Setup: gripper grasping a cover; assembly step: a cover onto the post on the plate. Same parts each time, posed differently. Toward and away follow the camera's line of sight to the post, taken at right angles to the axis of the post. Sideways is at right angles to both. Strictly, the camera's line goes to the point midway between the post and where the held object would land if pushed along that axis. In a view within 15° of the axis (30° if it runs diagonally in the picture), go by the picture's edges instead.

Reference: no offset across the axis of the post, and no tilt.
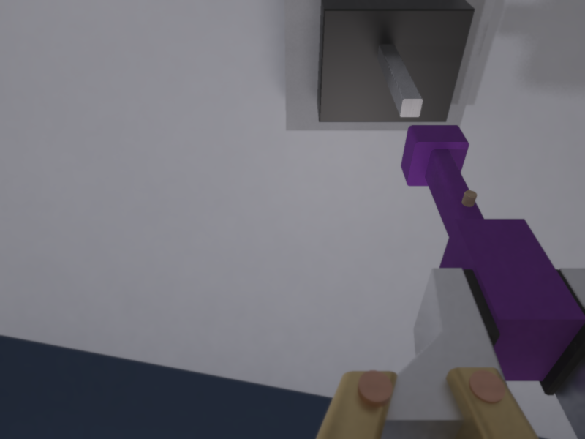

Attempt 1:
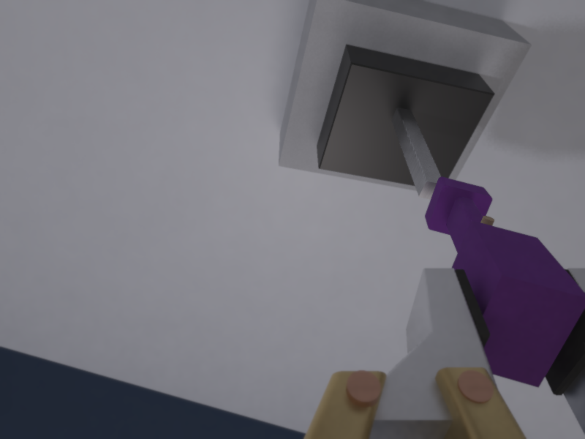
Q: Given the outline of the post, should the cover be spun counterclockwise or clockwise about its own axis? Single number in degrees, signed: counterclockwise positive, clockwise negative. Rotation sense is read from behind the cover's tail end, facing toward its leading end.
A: -1.6
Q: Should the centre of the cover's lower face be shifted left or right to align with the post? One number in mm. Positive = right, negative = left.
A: -5
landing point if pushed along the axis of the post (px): (447, 189)
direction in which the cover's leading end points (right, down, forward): [0.17, -0.36, 0.92]
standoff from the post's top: 7 mm

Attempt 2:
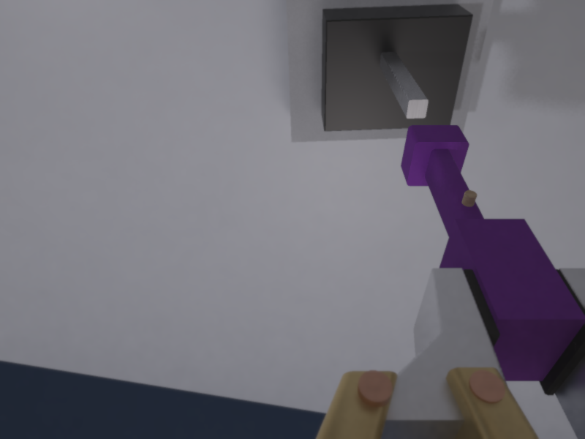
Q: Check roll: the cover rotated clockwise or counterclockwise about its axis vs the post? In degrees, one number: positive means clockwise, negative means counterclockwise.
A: 1.7
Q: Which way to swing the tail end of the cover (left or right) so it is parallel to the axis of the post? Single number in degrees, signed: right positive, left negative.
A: 2.5
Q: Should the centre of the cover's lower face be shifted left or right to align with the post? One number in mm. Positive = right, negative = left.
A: 3
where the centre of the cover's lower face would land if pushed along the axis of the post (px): (407, 109)
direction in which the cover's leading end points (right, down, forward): [0.00, -0.65, 0.76]
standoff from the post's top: 27 mm

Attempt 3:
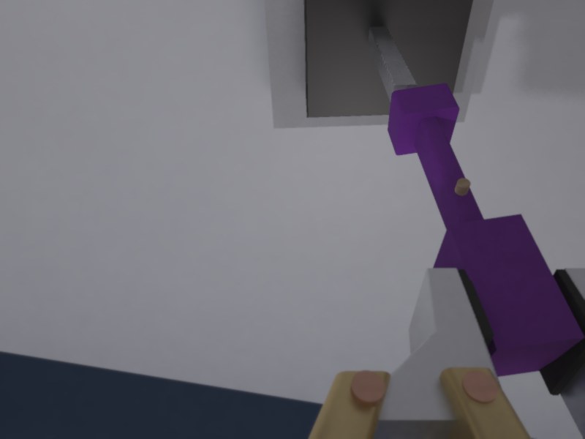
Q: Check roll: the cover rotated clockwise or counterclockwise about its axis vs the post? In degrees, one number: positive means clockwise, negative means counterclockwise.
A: -4.1
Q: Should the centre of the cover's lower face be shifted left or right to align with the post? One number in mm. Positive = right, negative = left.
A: -1
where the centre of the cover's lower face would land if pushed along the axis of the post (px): (408, 91)
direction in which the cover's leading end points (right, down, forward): [-0.11, -0.81, 0.57]
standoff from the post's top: 10 mm

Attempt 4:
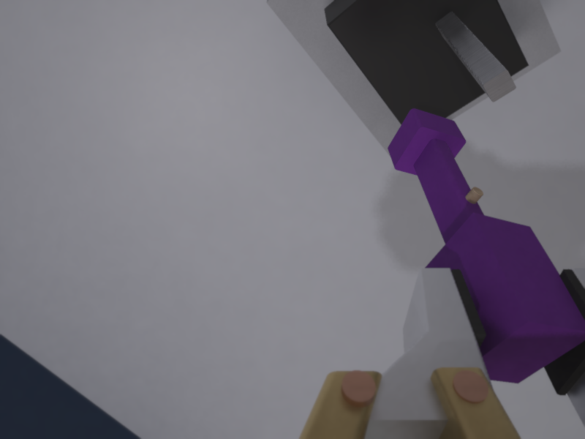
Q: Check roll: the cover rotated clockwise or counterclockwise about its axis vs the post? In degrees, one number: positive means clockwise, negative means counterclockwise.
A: -30.8
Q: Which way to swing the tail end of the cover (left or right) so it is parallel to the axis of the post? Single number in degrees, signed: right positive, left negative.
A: -0.1
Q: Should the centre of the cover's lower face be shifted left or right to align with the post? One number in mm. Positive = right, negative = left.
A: 23
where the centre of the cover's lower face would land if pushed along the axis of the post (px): (419, 133)
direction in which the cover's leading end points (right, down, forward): [-0.05, -0.70, 0.71]
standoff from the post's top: 1 mm

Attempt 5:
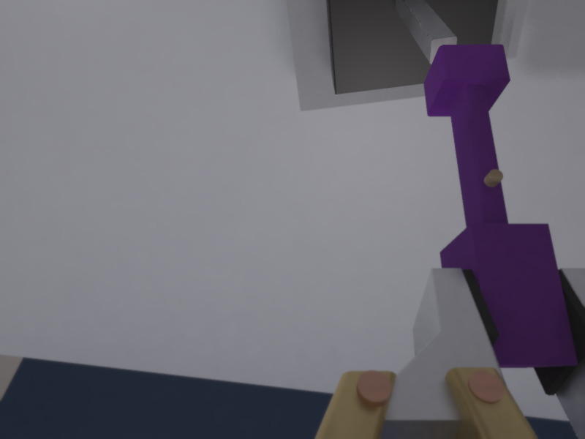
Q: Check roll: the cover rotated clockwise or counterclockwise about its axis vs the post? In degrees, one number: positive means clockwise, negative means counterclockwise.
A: 6.5
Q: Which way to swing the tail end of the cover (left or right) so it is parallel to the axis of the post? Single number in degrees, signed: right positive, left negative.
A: 0.3
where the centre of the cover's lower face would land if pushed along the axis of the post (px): (444, 43)
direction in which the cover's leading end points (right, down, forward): [0.01, -0.94, 0.35]
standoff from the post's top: 15 mm

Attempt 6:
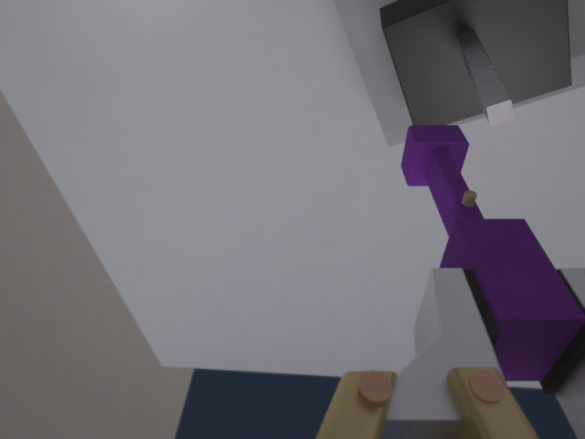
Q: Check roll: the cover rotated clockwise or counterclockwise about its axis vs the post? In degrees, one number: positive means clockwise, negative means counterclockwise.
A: 25.1
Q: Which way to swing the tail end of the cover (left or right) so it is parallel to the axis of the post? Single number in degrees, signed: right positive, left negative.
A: -6.7
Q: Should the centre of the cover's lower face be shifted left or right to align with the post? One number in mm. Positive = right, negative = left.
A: 21
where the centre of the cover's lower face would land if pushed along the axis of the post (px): (426, 134)
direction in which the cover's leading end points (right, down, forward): [0.00, -0.65, 0.76]
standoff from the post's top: 7 mm

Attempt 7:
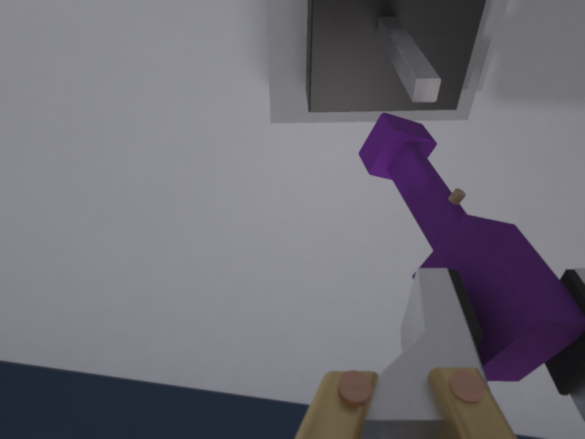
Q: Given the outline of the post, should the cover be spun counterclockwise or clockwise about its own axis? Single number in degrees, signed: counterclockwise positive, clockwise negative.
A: 22.4
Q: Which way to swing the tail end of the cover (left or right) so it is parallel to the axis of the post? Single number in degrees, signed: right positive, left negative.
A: -6.4
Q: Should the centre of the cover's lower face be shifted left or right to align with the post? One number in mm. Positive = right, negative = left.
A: 14
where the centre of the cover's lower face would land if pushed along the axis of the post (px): (389, 136)
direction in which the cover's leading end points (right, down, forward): [-0.20, -0.68, 0.70]
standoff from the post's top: 1 mm
